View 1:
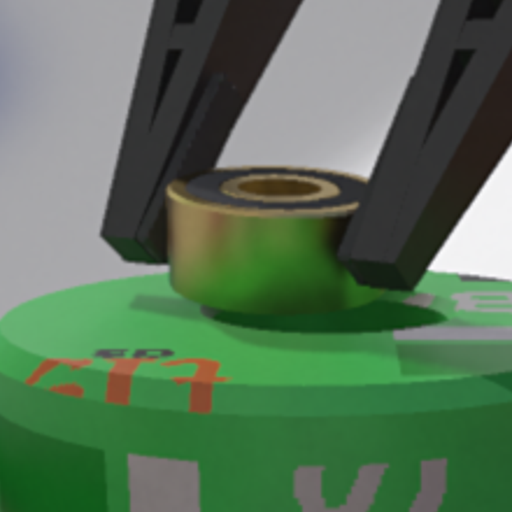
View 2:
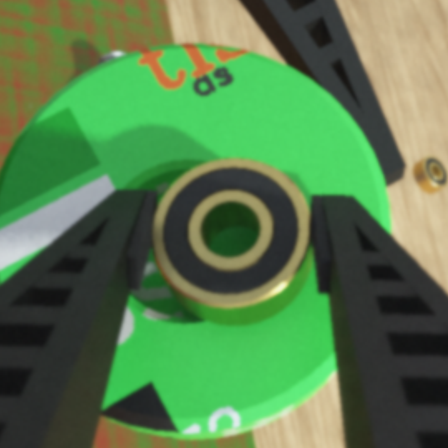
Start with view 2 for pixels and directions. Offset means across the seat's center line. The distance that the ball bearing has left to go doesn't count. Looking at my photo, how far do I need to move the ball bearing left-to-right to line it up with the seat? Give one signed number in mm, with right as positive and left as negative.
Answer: -6.3 mm
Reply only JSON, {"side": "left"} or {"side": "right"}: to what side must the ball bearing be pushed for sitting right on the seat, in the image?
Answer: {"side": "left"}
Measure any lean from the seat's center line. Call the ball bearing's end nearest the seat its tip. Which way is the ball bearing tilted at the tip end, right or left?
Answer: Right
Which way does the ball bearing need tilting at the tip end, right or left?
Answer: Left
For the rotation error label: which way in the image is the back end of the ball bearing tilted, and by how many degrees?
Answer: Left, 4°
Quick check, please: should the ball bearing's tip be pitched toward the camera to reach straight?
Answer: No
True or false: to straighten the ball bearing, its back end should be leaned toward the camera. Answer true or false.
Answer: true
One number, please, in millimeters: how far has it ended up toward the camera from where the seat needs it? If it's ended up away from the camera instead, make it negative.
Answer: +3.2 mm
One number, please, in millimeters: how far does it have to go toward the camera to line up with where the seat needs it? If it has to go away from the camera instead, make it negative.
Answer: -3.2 mm
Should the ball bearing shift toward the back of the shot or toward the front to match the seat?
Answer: Toward the back
